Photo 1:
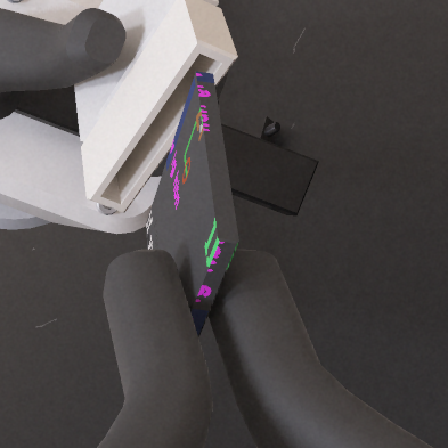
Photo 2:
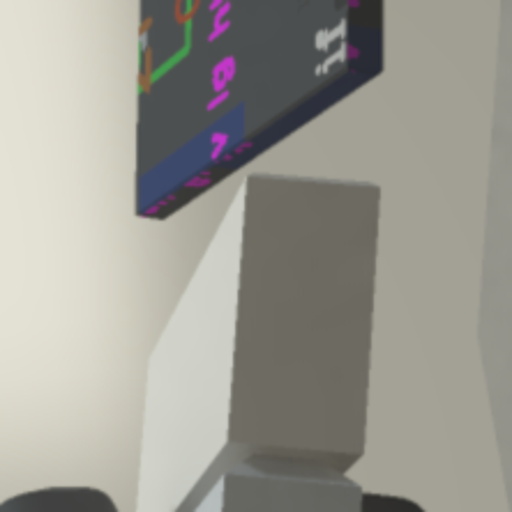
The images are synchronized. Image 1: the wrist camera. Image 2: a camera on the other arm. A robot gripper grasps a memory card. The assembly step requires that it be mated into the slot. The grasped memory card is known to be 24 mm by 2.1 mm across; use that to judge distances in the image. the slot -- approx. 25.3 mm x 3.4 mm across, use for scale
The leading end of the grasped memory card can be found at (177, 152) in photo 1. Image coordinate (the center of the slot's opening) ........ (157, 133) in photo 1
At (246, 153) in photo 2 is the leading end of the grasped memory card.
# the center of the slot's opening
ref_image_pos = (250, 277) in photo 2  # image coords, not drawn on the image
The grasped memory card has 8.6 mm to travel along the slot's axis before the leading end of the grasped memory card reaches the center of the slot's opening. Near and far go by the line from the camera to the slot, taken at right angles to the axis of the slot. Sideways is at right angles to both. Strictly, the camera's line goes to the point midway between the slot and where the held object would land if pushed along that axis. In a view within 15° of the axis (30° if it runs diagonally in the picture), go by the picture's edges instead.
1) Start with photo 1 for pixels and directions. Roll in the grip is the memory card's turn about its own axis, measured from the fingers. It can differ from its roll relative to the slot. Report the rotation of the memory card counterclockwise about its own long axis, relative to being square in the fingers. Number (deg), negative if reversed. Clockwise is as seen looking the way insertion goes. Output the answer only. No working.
-5
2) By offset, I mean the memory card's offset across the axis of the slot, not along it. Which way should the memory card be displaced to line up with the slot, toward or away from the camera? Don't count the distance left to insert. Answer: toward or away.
away
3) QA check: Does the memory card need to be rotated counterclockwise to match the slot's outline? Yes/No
No
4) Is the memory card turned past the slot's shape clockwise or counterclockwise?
counterclockwise
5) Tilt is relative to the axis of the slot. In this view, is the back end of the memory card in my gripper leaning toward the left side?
Yes
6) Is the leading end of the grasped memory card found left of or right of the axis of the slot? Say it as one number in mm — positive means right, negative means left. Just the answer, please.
1.9
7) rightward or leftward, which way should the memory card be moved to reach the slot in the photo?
leftward
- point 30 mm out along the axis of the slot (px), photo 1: (188, 277)
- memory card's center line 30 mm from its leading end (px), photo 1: (192, 312)
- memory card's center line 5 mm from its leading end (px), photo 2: (248, 70)
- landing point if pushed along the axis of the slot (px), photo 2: (236, 295)
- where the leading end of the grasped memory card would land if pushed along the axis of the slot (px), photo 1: (168, 116)
